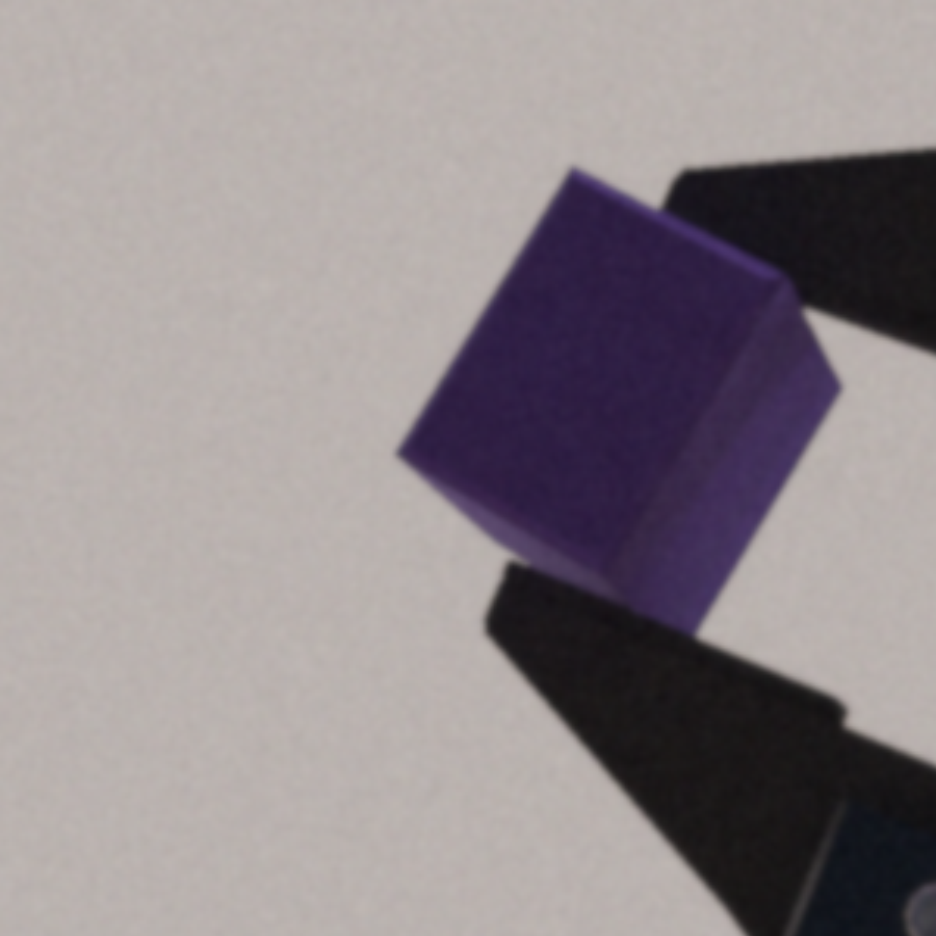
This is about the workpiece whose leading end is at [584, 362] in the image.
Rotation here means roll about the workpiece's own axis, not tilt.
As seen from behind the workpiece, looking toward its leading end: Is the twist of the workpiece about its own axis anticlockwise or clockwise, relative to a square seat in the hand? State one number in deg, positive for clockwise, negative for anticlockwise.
-7.6
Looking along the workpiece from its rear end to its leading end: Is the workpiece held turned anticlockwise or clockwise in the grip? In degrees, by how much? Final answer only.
anticlockwise, 7.6°
